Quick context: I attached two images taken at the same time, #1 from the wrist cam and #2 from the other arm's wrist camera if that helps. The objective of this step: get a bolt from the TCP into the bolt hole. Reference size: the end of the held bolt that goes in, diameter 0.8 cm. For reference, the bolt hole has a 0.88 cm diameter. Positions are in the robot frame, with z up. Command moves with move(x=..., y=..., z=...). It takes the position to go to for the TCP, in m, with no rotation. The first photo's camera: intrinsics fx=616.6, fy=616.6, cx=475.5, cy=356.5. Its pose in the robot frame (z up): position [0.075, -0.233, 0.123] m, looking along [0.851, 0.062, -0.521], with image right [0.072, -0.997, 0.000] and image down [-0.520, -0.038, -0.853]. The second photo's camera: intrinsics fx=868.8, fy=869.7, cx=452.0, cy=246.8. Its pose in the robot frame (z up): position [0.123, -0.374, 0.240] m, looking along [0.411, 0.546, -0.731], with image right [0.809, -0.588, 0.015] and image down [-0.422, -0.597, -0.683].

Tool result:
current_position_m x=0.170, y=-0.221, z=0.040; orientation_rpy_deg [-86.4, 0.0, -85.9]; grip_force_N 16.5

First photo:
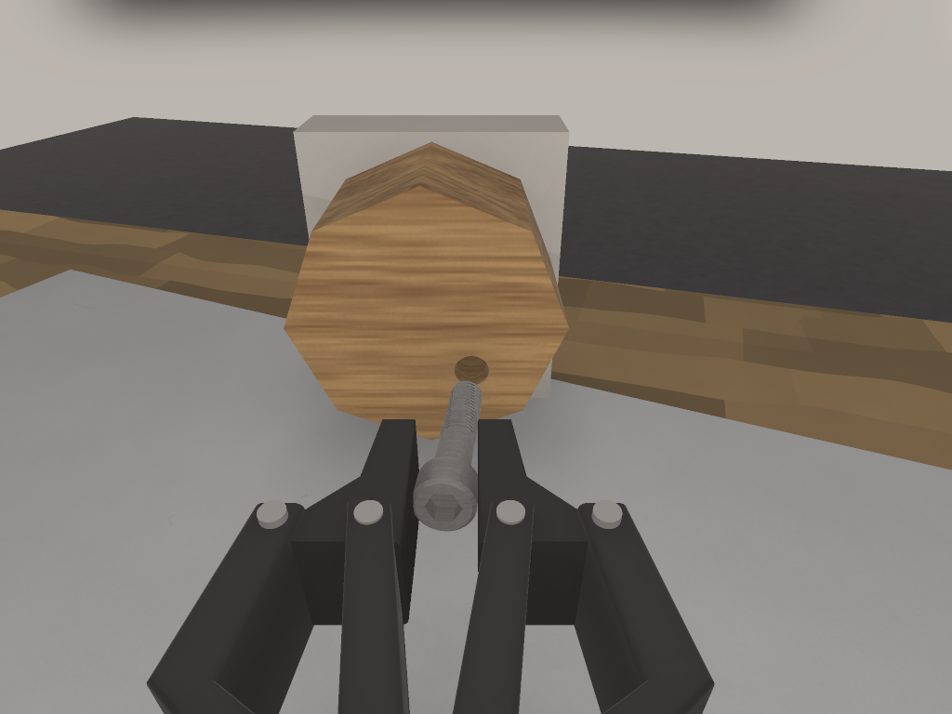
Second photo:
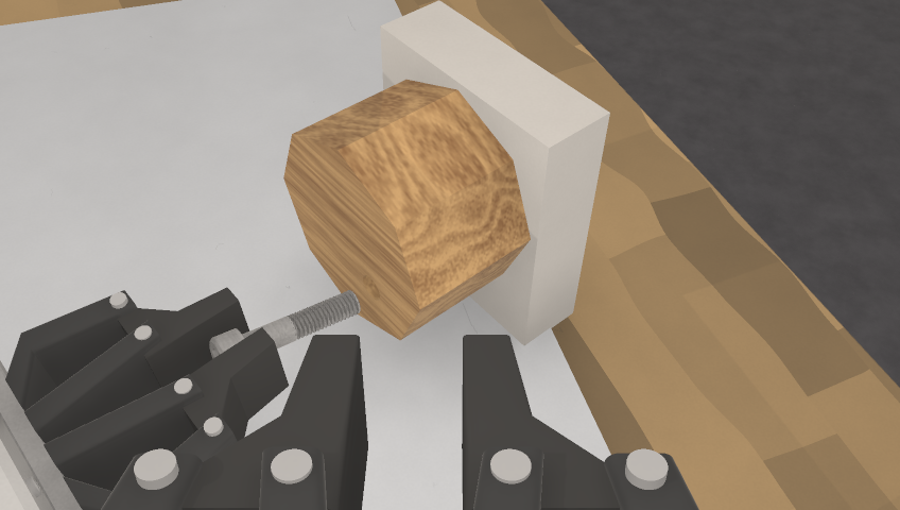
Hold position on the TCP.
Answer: move(x=0.170, y=-0.221, z=0.040)
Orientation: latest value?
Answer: [-86.4, 0.0, -85.9]
